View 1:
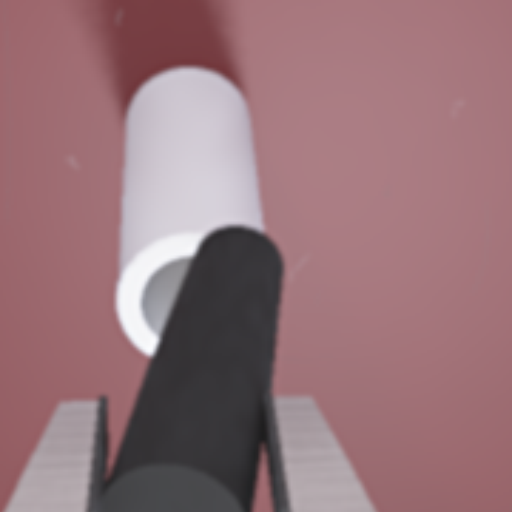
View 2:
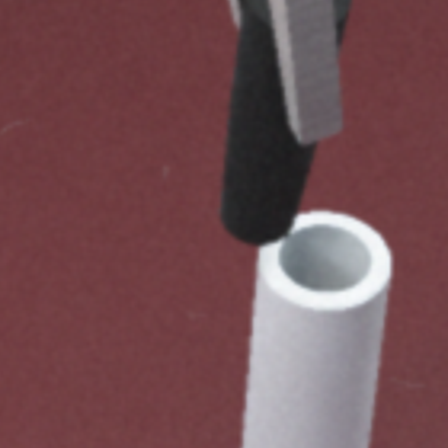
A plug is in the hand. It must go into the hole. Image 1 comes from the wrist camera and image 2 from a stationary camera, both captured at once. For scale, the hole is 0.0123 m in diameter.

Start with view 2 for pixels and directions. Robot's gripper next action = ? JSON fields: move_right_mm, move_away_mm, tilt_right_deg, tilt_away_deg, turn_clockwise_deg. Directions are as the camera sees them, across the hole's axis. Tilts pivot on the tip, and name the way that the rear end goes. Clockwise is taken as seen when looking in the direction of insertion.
{"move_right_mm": 9.1, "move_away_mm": -0.9, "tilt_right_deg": -3, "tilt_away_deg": 8, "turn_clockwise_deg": 0}
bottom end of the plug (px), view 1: (238, 266)
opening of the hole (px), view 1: (194, 303)
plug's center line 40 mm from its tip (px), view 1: (182, 487)
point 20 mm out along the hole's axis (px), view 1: (197, 402)
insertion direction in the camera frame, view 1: [-0.02, -0.39, 0.92]
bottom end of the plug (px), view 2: (257, 214)
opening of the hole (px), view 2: (325, 258)
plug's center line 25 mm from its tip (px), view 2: (279, 97)
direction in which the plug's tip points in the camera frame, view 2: [-0.05, 0.56, 0.83]
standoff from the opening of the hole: 6.1 mm
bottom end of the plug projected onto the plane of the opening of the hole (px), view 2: (255, 247)
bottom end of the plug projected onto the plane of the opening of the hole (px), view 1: (235, 239)
